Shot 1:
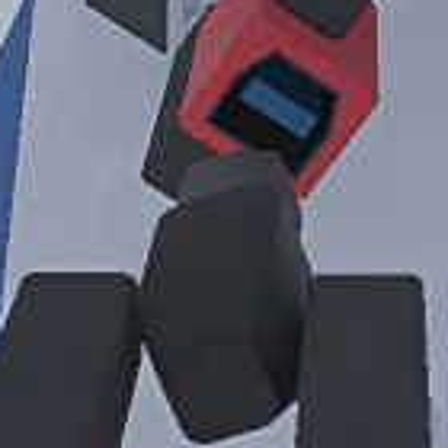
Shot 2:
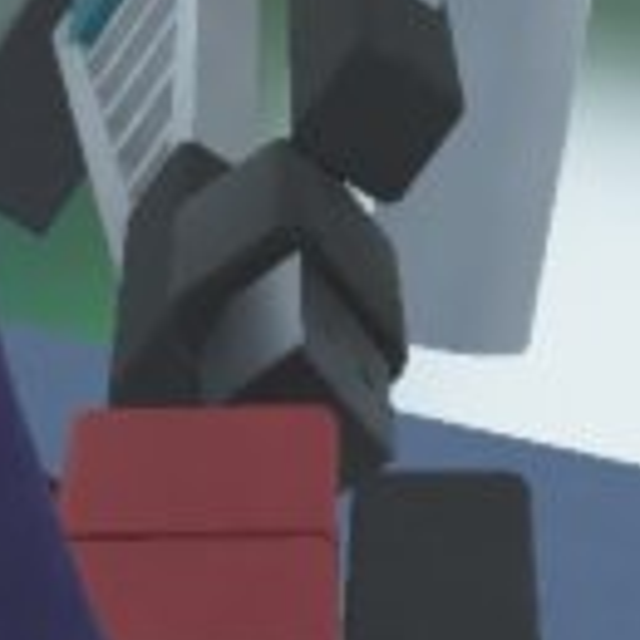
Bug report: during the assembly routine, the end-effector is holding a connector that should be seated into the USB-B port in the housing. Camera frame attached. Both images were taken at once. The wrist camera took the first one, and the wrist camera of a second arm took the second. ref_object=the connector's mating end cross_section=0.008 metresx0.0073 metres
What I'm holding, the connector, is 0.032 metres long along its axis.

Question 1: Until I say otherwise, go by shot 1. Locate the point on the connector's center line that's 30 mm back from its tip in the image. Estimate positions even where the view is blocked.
x=219, y=373

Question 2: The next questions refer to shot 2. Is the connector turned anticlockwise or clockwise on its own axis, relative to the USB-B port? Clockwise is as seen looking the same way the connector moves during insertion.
clockwise

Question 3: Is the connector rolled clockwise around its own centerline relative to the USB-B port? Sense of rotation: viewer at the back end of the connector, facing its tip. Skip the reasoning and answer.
yes

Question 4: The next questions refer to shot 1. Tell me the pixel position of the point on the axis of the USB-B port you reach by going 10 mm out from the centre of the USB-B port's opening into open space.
x=274, y=159

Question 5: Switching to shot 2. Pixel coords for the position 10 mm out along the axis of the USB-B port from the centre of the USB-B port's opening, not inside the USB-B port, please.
x=215, y=440

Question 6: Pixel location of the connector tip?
x=291, y=441

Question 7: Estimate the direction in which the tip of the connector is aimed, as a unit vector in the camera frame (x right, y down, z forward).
[0.06, 0.47, -0.88]

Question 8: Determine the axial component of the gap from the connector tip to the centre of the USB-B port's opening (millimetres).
10 mm

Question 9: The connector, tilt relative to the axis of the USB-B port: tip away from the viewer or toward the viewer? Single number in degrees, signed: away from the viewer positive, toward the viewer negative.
1

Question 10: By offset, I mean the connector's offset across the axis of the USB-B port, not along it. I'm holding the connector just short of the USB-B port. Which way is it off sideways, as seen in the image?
Right.

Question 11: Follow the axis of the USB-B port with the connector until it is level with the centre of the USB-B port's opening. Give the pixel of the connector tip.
x=289, y=529

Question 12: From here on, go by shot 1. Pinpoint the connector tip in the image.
x=248, y=195

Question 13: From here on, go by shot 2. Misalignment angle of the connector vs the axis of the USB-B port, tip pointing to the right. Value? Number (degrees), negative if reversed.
1

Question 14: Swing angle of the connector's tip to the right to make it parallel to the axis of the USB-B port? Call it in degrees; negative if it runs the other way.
-1

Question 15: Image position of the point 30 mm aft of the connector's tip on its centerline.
x=286, y=218

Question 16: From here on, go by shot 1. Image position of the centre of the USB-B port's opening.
x=279, y=112

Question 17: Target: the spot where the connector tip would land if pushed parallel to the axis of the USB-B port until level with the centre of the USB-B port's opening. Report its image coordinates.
x=254, y=146

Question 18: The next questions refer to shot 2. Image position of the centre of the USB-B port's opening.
x=208, y=530

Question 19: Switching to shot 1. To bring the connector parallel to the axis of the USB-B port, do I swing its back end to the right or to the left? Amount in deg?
right, 1°
